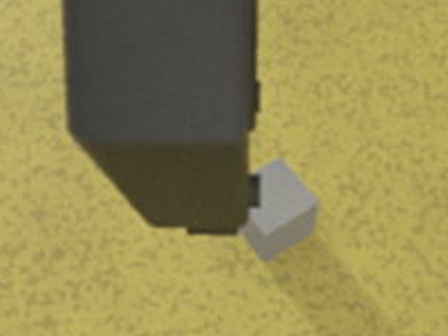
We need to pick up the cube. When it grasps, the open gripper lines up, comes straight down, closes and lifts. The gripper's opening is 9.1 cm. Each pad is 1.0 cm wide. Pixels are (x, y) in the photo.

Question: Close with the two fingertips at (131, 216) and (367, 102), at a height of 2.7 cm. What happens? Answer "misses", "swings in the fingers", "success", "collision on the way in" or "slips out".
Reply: misses
